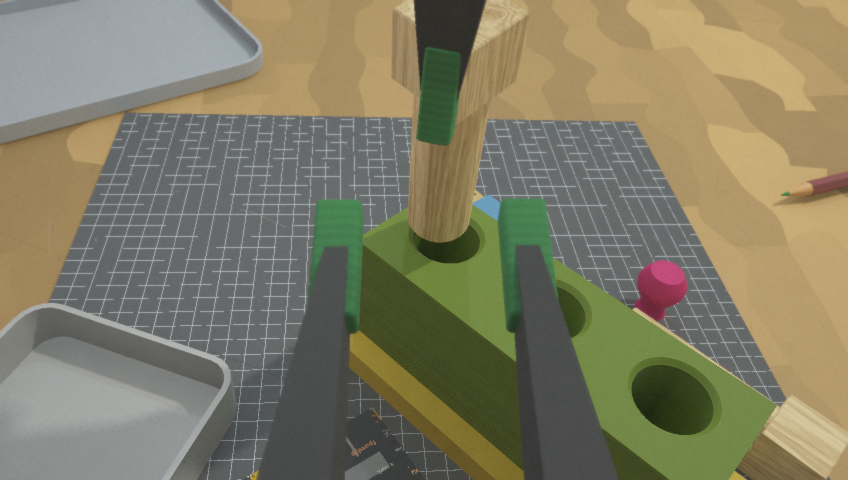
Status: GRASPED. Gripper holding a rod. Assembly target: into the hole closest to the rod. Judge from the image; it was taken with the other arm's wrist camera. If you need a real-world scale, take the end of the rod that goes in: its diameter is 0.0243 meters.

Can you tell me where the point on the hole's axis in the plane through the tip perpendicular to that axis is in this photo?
[449, 219]

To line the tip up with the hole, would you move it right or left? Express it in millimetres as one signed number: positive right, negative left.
4

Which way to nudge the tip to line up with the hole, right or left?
right

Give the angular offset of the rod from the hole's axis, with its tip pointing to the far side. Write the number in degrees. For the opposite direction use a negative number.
12

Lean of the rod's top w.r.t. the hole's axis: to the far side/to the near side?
near side

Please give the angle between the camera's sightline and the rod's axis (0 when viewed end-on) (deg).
36°

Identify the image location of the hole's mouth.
[447, 235]

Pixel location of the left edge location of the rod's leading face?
[408, 212]

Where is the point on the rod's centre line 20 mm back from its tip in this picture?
[442, 184]

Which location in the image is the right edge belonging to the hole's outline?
[480, 240]

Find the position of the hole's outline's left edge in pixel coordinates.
[413, 231]

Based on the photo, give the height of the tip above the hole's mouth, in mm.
9 mm

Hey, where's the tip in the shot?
[438, 216]

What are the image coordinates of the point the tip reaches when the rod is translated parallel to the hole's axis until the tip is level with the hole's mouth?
[436, 233]

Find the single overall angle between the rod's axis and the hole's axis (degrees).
12°
